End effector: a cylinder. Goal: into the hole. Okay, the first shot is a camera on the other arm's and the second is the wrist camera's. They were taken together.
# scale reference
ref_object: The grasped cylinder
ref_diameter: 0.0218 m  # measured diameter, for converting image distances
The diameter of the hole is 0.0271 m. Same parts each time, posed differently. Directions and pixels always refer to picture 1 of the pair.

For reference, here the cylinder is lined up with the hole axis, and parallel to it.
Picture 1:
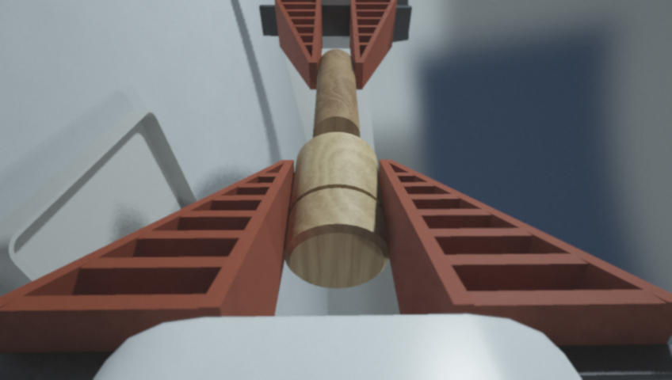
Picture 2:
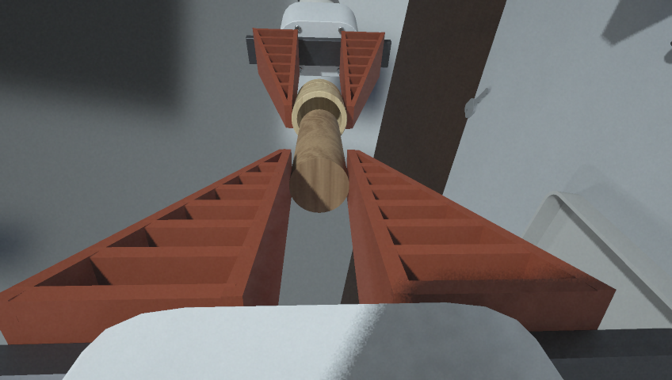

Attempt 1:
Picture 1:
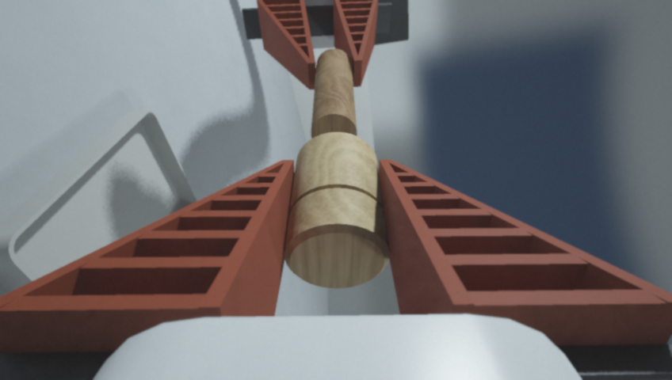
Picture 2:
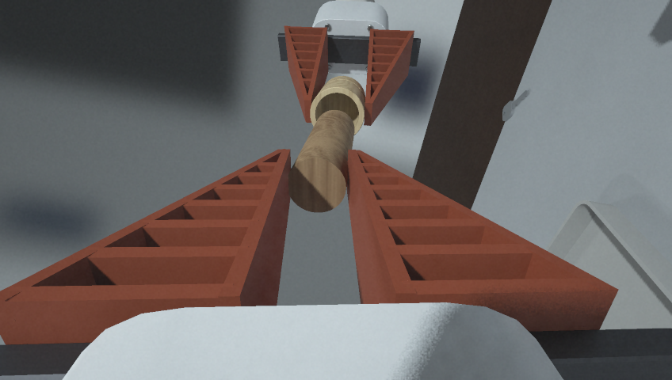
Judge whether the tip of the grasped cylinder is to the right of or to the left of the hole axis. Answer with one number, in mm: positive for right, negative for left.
-1.2
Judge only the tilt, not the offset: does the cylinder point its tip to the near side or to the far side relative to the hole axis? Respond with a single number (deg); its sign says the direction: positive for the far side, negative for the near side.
0
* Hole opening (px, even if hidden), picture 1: [336, 165]

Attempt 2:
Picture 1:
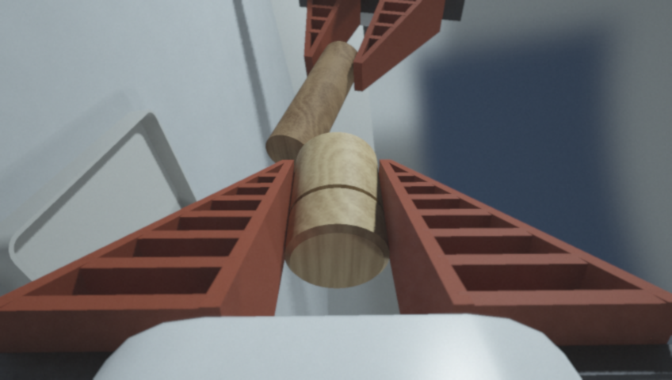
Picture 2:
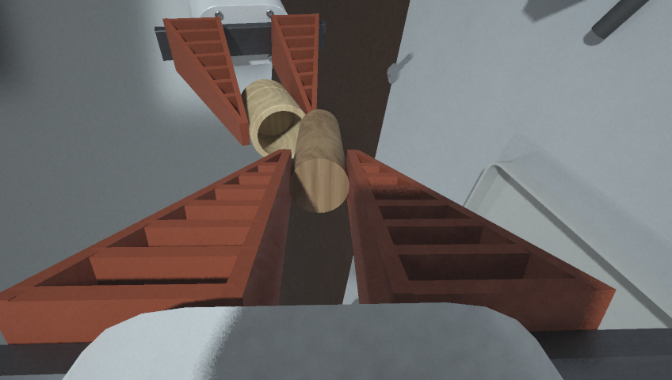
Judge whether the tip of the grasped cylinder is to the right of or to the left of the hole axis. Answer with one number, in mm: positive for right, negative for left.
-19.9
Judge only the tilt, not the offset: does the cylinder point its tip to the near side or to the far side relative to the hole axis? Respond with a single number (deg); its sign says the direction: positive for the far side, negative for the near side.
10
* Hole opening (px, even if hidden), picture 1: [336, 165]

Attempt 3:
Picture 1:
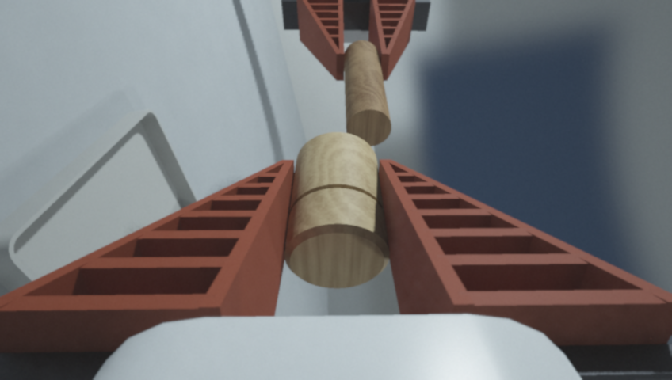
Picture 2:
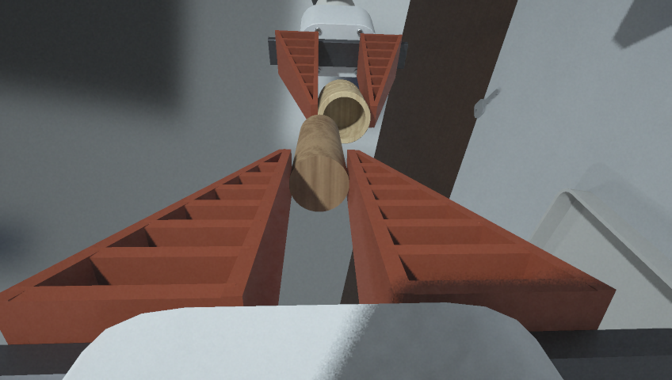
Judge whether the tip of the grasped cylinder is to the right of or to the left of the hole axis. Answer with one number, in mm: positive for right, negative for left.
15.3
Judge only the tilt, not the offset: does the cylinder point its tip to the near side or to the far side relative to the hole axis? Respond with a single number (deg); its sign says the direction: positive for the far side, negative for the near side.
3
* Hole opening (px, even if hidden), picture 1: [336, 165]
